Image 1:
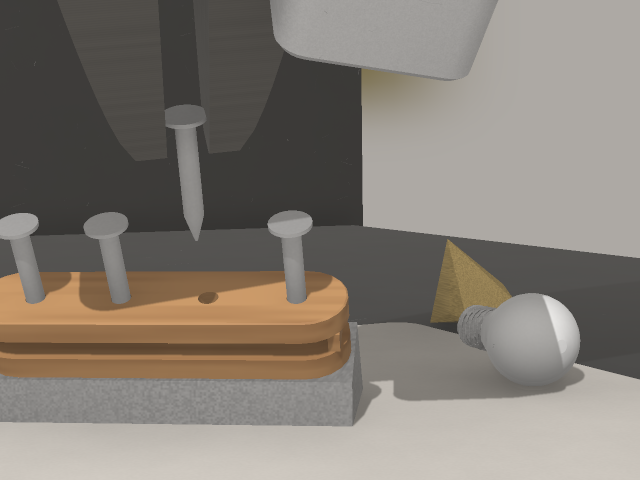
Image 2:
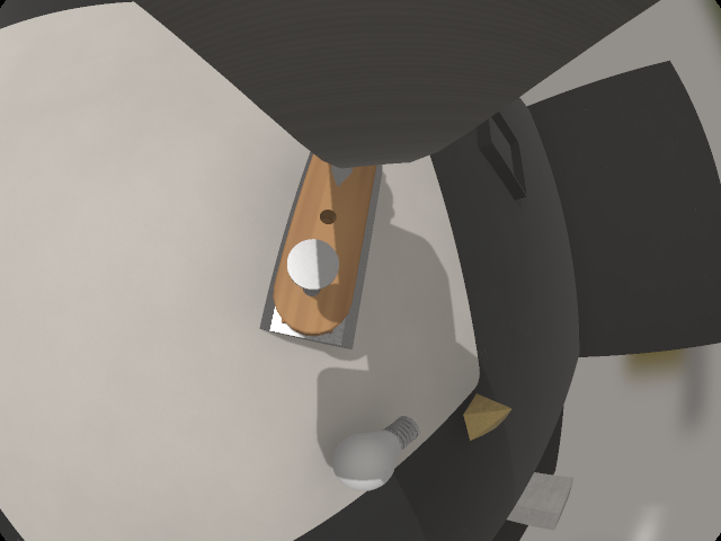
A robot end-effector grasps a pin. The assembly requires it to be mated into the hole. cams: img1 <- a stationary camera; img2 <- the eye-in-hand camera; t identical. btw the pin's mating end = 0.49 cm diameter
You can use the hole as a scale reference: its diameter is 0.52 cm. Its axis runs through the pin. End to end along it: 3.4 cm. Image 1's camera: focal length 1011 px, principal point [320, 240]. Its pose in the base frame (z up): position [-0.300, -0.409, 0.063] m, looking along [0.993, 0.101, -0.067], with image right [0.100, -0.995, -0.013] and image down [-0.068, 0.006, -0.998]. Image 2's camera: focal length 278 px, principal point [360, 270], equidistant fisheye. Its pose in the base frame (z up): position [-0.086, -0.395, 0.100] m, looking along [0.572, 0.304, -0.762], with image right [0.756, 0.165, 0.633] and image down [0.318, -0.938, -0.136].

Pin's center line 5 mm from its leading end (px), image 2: [340, 174]
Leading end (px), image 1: [196, 240]
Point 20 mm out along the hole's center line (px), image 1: [198, 231]
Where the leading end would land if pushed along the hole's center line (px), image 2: [332, 214]
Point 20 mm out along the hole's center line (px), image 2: [334, 180]
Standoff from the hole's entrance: 16.7 mm
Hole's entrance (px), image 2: [328, 216]
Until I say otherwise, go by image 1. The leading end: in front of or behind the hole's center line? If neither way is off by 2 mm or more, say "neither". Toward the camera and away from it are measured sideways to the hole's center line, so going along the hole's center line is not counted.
neither
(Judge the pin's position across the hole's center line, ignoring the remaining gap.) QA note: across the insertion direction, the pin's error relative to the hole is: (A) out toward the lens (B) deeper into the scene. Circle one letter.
B
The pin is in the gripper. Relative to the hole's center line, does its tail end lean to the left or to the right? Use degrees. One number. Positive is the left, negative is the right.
-2
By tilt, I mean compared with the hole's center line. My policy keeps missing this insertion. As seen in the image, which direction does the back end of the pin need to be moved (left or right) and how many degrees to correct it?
Left, 2 degrees
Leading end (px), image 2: [338, 185]
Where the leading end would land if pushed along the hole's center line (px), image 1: [204, 295]
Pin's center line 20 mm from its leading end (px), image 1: [189, 168]
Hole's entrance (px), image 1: [208, 297]
